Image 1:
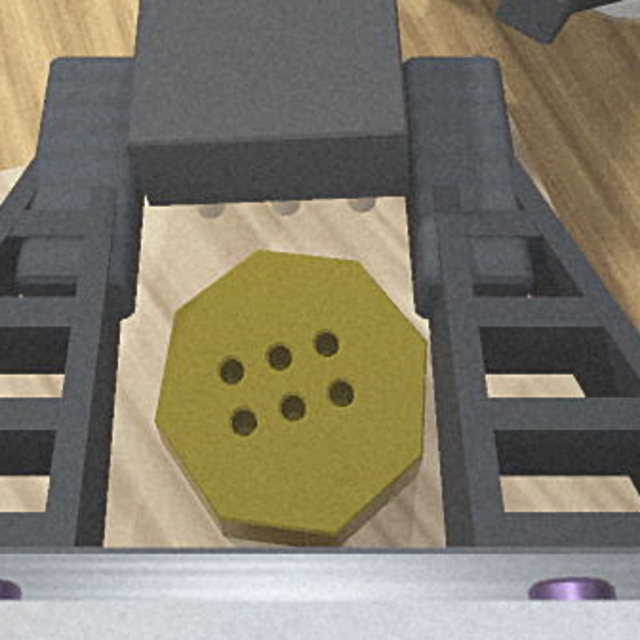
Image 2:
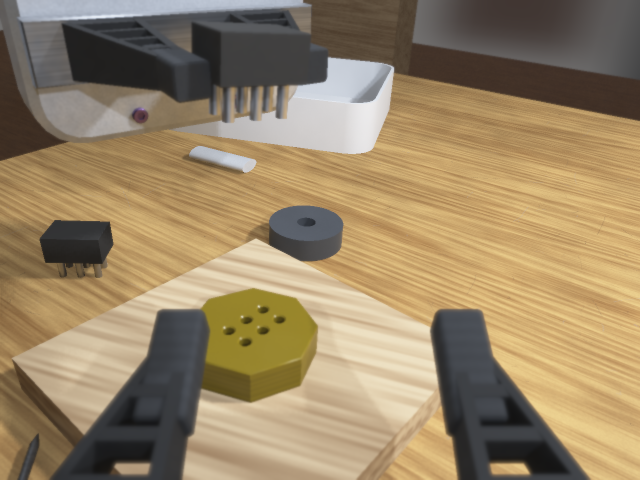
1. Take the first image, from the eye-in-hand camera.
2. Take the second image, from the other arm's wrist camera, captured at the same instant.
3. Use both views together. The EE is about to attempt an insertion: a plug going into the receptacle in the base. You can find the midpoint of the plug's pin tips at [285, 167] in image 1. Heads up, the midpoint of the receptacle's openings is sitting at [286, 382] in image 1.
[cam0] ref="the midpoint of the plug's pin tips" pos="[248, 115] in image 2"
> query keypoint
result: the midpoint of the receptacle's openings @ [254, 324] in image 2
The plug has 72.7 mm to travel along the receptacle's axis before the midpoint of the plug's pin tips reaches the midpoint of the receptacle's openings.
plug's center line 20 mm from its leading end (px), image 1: [268, 69]
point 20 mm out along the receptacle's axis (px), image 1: [284, 337]
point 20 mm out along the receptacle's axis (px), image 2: [253, 275]
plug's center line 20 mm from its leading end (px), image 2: [251, 37]
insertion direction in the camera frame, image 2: [-0.05, 0.86, 0.50]
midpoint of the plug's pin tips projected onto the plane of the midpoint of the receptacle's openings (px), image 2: [251, 324]
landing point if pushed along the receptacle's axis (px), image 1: [292, 384]
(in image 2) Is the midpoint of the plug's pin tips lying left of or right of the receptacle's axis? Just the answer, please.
left
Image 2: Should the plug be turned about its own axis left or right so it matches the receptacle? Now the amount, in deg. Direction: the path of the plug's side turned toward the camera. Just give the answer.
right, 15.2 degrees
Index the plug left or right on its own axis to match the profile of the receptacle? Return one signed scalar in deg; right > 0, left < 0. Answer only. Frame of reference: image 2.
15.2
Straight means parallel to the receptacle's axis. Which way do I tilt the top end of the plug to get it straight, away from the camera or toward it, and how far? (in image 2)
Toward the camera, 2.7 degrees
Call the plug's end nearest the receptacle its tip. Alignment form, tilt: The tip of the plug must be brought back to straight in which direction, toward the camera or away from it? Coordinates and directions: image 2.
The tip must be brought back 2.7° away from the camera.
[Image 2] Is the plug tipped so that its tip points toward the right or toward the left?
Its tip points toward the left.
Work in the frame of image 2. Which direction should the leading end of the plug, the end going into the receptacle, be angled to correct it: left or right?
right
